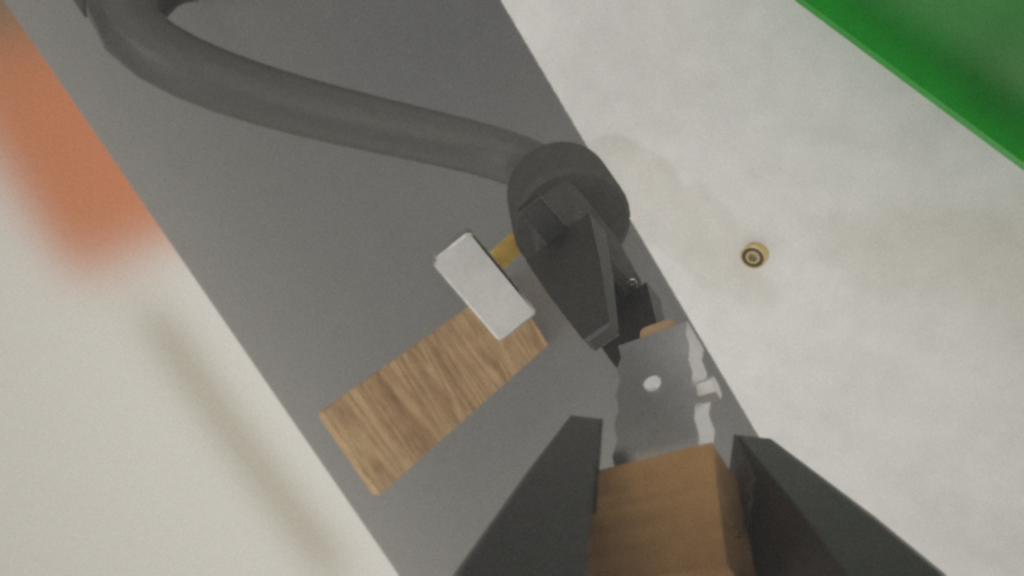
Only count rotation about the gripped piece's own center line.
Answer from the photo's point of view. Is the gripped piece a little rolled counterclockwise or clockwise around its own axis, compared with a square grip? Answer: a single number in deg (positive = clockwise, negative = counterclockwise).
-32
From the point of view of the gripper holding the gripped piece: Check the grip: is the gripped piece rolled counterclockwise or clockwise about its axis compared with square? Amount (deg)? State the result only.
32° counterclockwise
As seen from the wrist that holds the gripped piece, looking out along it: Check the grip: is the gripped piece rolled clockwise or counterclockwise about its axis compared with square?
counterclockwise
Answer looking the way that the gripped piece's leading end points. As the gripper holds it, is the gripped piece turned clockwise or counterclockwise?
counterclockwise
